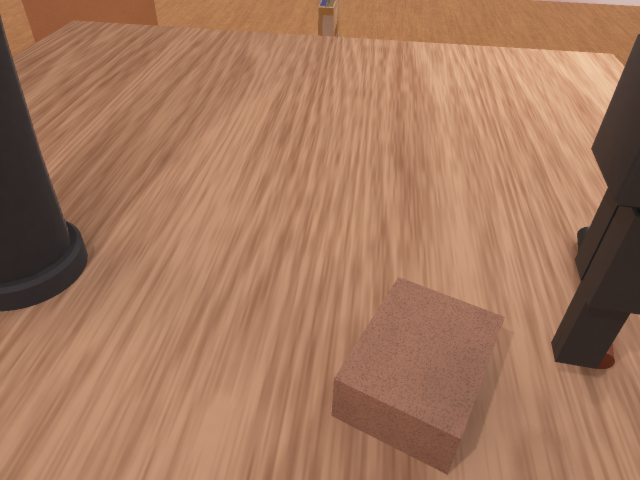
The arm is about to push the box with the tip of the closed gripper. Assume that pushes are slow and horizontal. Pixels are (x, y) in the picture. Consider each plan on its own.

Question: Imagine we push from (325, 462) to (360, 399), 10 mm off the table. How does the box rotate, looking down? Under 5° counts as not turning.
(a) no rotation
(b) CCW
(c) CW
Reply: c

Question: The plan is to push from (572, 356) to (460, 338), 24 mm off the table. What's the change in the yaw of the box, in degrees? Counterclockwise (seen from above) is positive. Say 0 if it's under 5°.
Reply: 23

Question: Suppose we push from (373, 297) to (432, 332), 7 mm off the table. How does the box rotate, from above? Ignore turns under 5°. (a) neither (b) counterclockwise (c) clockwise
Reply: c
